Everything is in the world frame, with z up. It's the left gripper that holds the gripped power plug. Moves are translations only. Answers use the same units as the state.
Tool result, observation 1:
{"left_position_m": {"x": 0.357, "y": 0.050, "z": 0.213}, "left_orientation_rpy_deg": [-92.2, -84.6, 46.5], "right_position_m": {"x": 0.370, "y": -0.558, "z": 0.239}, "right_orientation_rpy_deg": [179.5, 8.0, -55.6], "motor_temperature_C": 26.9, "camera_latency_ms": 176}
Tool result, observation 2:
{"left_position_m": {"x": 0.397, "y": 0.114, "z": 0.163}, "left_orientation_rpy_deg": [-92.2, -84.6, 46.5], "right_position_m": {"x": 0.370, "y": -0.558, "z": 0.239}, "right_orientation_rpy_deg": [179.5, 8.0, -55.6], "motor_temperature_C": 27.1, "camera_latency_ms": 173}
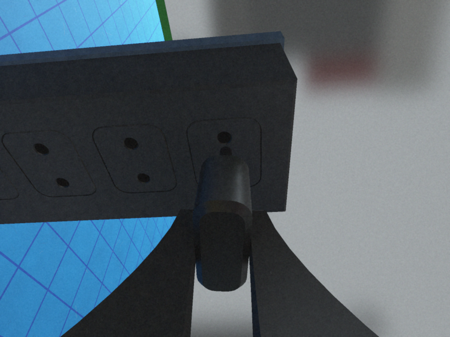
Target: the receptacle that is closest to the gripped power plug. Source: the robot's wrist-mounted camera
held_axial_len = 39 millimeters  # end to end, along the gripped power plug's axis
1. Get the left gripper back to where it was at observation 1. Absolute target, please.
{"x": 0.357, "y": 0.050, "z": 0.213}

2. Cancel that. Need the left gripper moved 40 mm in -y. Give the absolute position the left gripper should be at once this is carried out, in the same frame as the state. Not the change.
{"x": 0.397, "y": 0.074, "z": 0.163}
